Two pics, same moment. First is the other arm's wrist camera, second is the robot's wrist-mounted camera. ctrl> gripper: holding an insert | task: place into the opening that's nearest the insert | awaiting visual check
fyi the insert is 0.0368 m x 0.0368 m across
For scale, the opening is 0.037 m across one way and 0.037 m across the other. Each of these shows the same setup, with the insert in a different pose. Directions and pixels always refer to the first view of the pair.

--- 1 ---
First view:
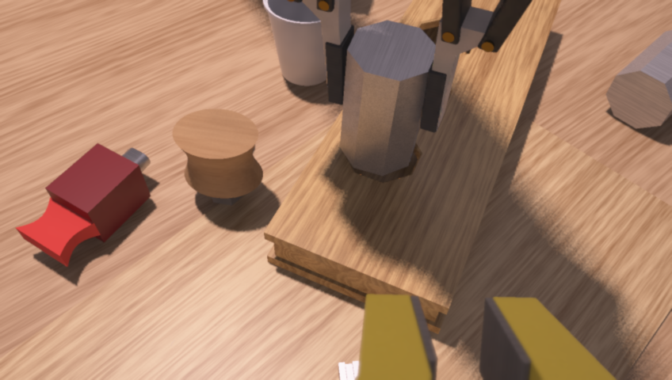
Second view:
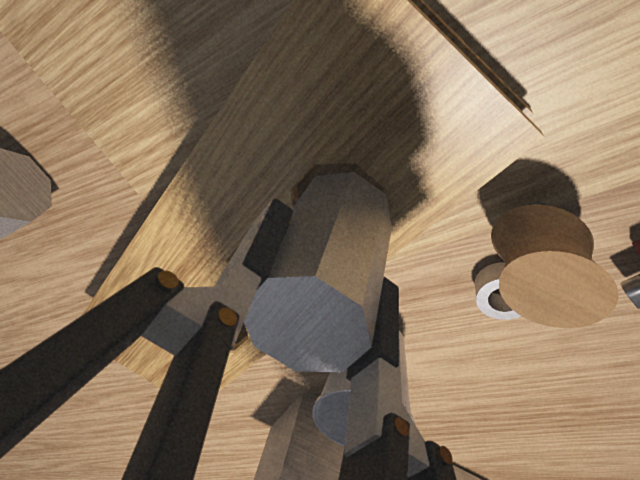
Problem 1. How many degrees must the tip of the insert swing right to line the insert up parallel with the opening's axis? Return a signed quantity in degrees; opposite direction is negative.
1
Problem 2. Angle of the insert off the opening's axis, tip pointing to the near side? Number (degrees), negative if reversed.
-1
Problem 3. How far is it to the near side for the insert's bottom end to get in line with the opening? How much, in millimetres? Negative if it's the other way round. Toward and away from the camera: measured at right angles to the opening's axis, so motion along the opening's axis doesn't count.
0
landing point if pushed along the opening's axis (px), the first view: (377, 150)

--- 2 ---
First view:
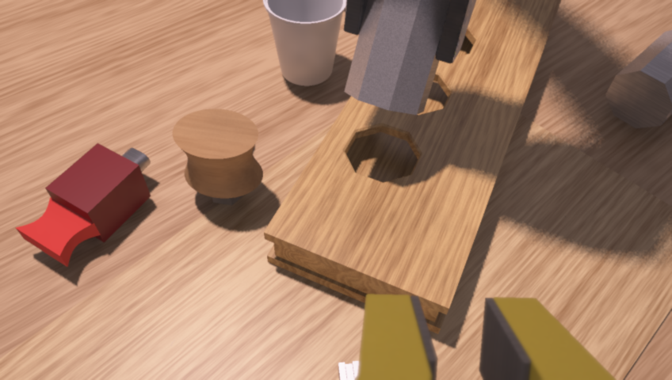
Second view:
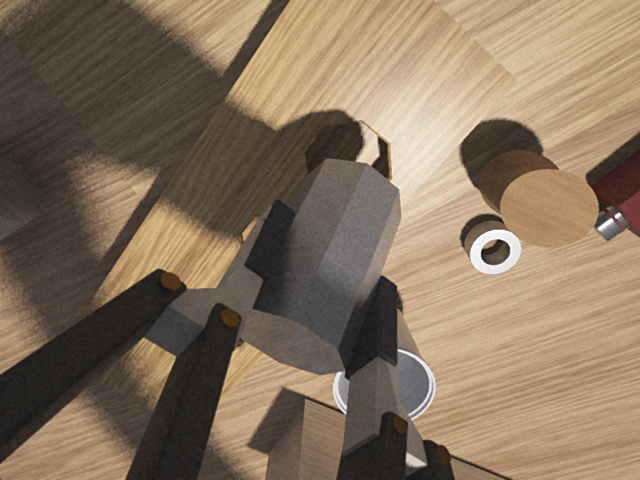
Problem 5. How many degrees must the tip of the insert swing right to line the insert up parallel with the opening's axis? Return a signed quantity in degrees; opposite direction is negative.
8
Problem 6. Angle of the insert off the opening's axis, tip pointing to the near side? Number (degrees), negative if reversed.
34
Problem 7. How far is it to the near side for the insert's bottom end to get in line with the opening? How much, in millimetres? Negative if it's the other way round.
2
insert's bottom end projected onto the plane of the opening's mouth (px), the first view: (378, 148)

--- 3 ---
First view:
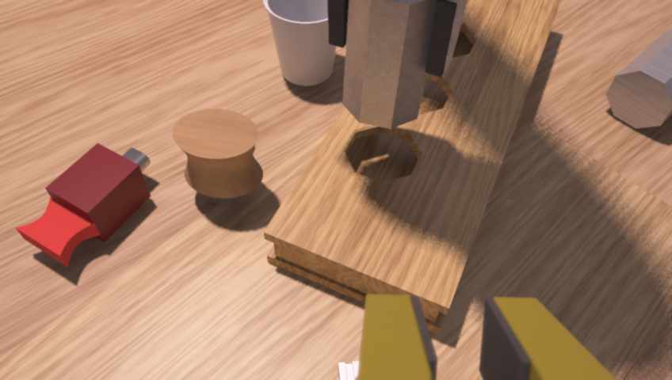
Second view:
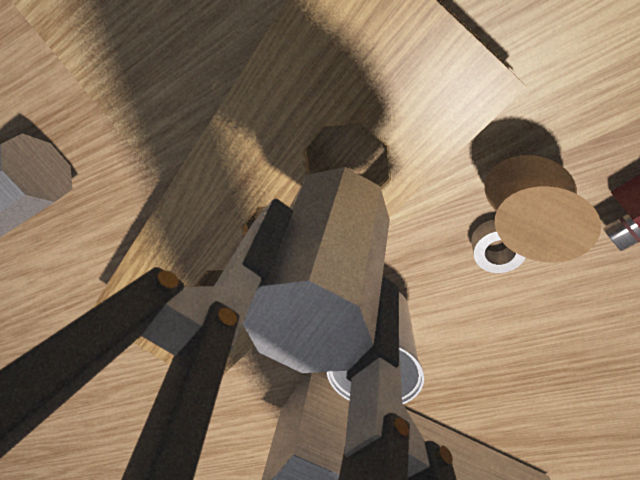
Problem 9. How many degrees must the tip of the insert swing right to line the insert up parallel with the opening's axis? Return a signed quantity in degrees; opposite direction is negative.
0
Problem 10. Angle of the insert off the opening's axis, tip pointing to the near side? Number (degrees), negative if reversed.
4
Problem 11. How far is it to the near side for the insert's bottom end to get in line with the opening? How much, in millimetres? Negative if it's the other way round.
5
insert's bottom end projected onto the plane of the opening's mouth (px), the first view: (377, 143)
